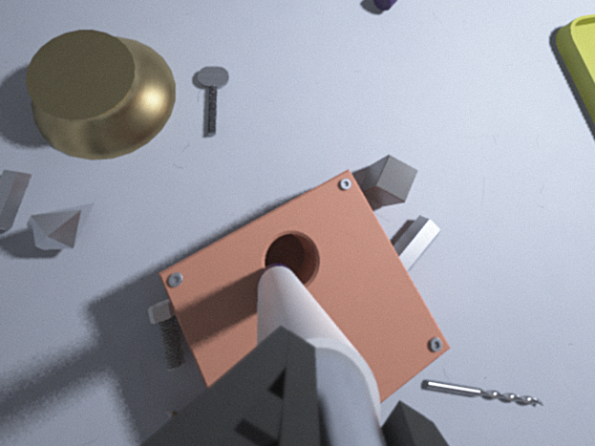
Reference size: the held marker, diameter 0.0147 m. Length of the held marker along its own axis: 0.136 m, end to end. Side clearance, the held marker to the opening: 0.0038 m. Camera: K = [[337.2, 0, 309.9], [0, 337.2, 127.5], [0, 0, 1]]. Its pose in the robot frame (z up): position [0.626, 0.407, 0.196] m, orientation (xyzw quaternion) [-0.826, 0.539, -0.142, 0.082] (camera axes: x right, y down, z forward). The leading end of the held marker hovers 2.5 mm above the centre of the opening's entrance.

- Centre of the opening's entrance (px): (291, 261)
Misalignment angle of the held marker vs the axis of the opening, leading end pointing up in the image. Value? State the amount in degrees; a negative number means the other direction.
0
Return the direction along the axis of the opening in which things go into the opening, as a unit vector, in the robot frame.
[0.00, 0.00, -1.00]
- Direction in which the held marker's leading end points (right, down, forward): [-0.14, 0.29, 0.95]
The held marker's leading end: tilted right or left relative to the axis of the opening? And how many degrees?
0 degrees
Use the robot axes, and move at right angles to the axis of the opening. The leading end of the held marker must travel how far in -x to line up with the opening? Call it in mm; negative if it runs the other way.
-10
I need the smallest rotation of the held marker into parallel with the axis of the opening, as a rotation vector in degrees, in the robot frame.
[0, 0, 0]
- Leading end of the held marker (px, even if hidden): (276, 282)
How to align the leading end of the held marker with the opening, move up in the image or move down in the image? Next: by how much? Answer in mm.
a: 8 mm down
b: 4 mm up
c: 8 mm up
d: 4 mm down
c
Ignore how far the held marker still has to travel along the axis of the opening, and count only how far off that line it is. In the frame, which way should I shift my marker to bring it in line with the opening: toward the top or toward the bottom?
top
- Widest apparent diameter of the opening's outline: 56 px
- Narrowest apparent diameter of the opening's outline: 52 px
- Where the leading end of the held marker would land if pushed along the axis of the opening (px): (276, 281)
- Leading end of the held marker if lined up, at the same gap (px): (291, 261)
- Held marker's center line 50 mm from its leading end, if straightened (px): (285, 309)
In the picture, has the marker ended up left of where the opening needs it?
Yes
